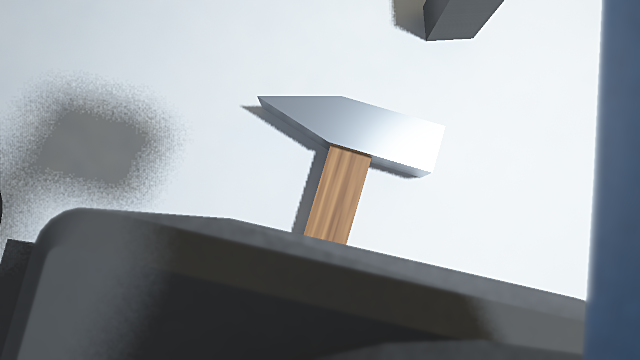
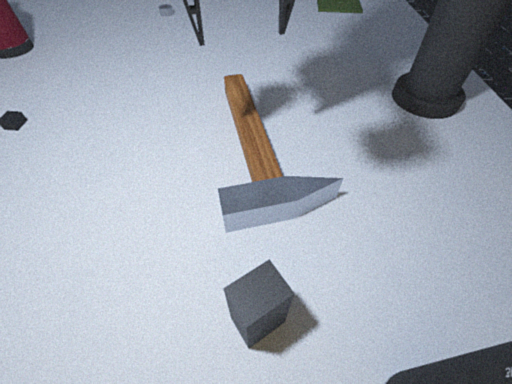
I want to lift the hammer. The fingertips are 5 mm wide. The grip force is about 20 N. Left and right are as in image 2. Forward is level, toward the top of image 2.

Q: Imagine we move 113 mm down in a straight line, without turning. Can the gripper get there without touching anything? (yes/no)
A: yes
